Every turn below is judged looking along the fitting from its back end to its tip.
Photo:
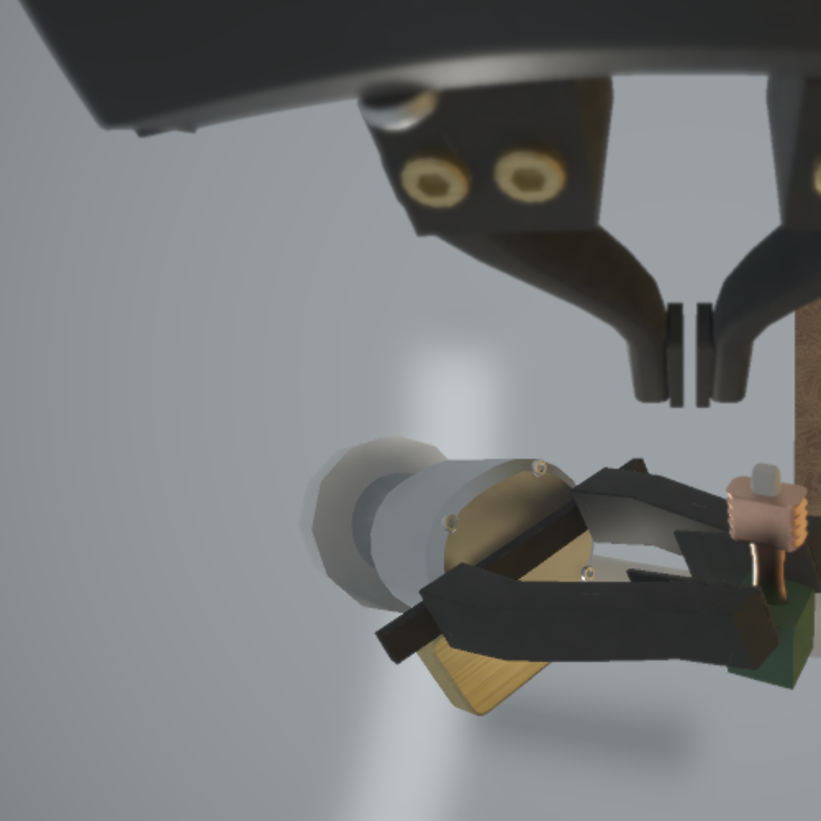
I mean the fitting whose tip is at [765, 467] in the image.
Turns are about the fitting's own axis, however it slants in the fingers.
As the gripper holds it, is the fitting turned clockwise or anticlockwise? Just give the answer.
Clockwise
